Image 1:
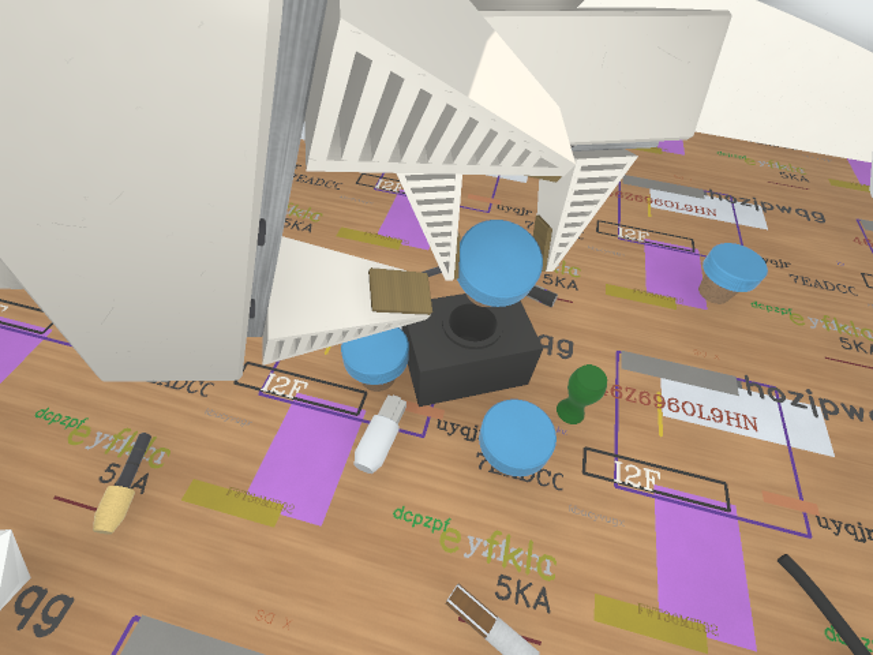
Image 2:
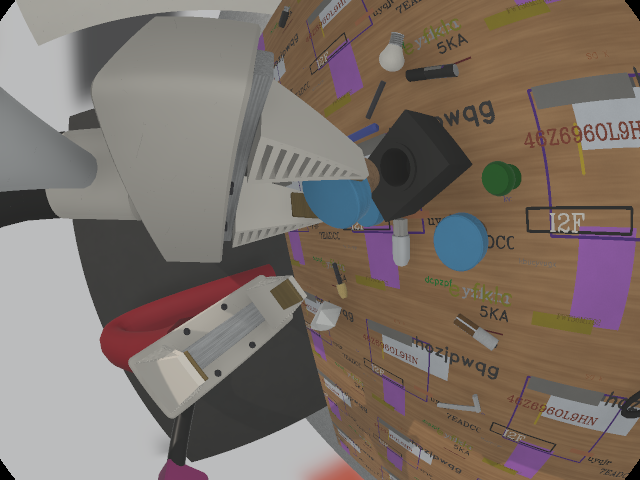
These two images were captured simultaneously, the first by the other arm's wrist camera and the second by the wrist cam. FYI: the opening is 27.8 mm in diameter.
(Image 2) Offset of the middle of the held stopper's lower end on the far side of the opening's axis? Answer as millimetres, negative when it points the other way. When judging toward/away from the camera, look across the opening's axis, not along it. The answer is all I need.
-3.5
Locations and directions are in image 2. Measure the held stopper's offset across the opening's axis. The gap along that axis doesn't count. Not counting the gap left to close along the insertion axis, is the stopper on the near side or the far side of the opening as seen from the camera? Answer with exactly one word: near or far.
near
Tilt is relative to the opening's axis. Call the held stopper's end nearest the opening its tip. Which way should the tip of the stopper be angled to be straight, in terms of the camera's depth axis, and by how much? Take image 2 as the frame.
Toward the camera, 10°
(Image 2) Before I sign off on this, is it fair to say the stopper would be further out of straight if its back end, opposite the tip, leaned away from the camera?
No
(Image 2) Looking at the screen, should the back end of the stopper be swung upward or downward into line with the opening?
upward
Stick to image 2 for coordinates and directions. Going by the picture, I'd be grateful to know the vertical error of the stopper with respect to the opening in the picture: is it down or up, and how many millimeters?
Down, 2.8 mm
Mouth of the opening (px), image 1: (473,321)
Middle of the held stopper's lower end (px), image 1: (485,287)
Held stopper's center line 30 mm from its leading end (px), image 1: (499,260)
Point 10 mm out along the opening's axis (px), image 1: (475,310)
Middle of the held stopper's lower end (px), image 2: (363,174)
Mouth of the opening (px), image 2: (394,167)
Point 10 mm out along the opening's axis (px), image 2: (385,167)
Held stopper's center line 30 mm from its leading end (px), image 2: (332,194)
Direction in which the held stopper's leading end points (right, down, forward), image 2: [0.66, -0.53, 0.53]
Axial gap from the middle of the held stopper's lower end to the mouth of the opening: 33.6 mm
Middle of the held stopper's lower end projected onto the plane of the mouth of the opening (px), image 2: (398,171)
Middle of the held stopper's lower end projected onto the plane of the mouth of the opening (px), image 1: (477,327)
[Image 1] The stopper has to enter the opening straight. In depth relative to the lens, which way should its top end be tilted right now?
Away from the lens
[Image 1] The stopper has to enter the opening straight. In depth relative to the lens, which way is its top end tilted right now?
Toward the lens
